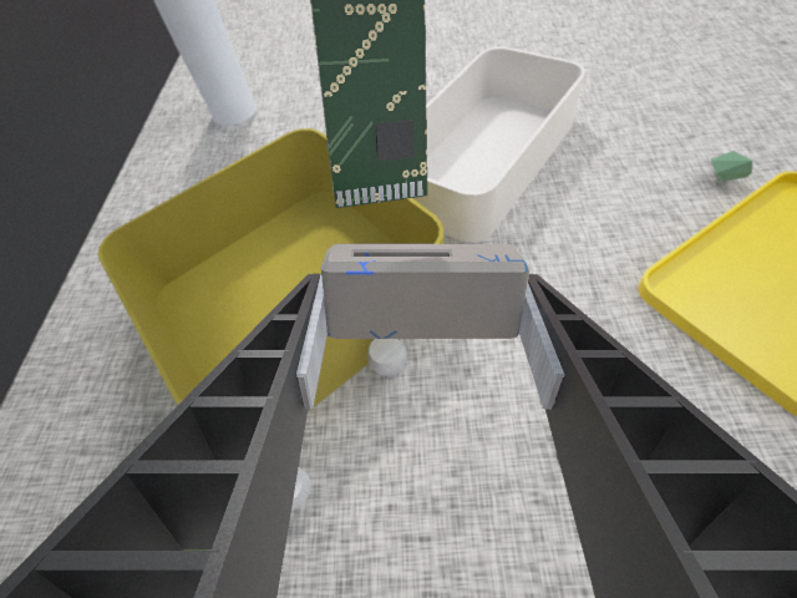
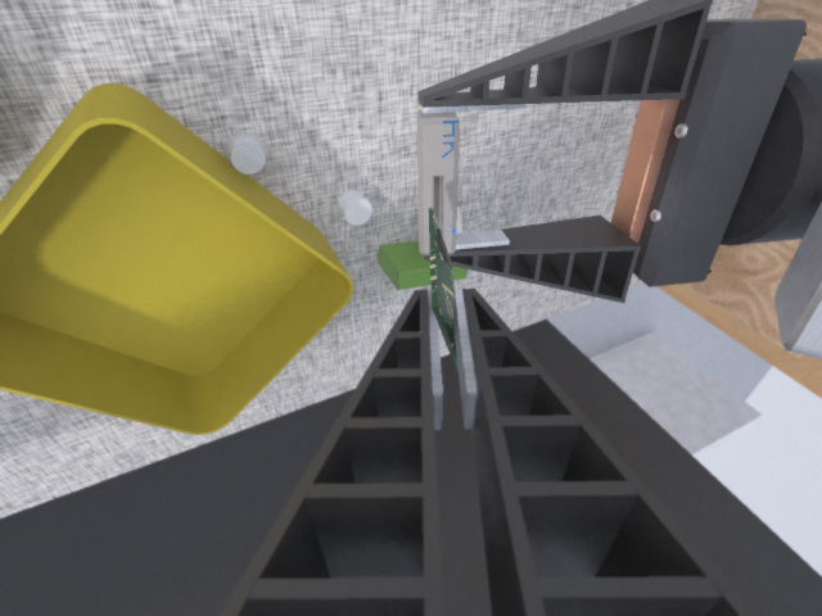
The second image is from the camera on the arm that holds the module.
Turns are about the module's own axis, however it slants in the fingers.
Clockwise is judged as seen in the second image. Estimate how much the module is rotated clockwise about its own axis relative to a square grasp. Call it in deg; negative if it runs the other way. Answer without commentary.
-18
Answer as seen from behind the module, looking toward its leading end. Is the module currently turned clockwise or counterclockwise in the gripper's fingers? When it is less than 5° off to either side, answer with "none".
counterclockwise
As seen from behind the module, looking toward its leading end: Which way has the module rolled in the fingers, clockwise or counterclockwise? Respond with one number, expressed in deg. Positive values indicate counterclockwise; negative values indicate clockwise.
18
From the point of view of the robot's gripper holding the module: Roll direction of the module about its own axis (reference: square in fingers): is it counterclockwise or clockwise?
counterclockwise
